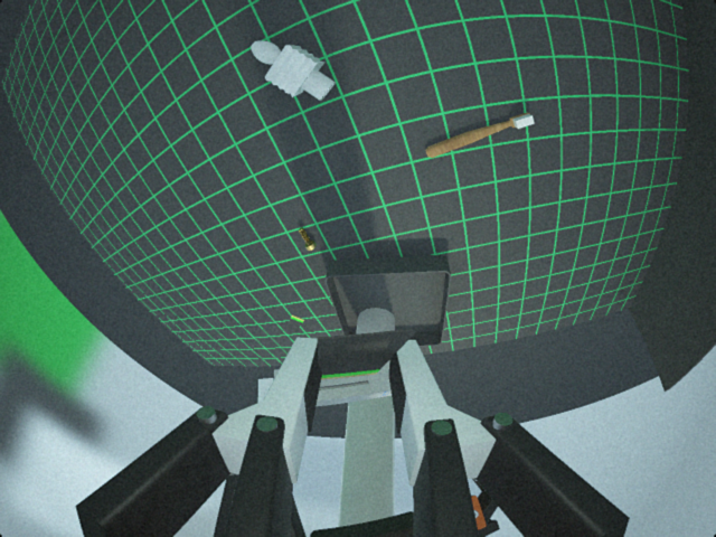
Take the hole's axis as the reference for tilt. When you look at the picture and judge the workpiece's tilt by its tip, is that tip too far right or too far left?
The tip is too far left.
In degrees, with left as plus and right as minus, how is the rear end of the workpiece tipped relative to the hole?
-4°
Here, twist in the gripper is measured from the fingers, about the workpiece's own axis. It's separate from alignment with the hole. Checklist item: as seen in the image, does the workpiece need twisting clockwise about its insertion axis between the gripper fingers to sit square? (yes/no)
Yes
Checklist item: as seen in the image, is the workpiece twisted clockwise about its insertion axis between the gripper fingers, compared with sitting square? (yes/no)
No
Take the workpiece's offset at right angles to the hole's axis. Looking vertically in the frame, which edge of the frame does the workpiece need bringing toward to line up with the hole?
The bottom edge
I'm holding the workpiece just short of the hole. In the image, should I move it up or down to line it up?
down
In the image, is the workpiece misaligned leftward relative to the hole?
No
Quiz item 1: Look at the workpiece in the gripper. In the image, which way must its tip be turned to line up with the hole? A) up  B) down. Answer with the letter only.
B
